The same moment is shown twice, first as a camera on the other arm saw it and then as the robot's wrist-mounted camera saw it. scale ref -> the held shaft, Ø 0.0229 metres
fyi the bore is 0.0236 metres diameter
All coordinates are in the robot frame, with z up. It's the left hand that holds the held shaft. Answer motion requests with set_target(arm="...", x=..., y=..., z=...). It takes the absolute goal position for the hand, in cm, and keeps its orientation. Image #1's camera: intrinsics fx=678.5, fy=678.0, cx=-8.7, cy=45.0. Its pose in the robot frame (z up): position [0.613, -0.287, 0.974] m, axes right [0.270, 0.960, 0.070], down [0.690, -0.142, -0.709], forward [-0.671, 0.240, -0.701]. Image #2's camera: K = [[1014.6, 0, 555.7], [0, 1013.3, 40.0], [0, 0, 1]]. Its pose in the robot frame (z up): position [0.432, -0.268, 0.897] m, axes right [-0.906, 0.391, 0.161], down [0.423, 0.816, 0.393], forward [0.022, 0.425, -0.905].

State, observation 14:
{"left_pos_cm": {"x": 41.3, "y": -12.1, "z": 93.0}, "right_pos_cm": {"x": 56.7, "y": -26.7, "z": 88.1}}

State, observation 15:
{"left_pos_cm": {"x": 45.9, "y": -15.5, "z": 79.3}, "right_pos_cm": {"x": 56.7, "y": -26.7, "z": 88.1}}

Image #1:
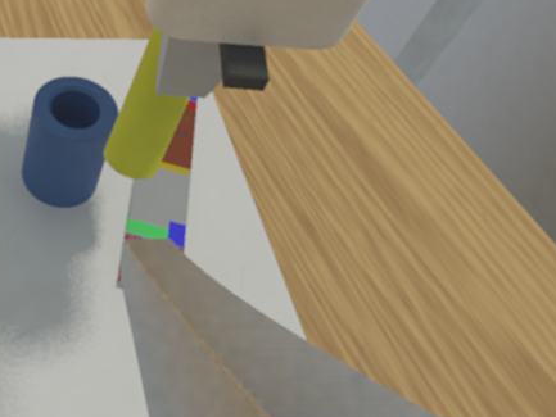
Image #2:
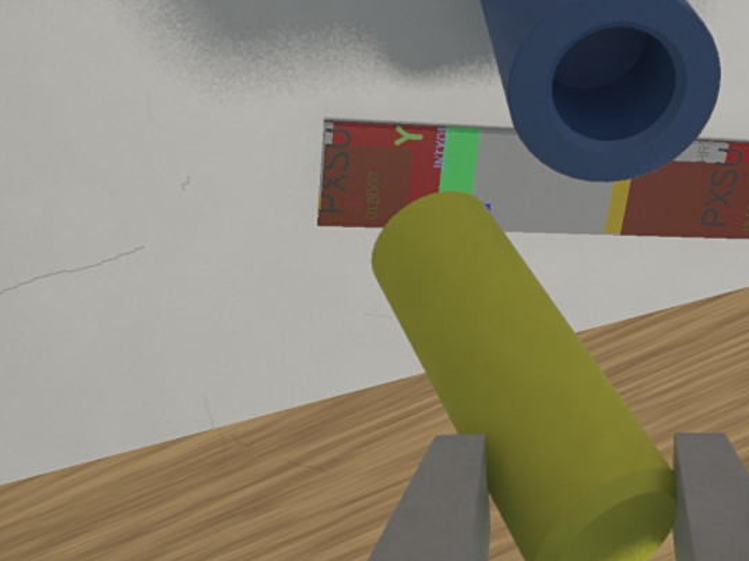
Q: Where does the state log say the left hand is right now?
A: {"x": 45.9, "y": -15.5, "z": 79.3}

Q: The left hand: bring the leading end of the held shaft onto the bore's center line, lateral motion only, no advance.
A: set_target(arm="left", x=41.7, y=-16.1, z=79.3)

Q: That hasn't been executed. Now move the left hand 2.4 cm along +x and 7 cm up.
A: set_target(arm="left", x=48.3, y=-15.5, z=86.3)
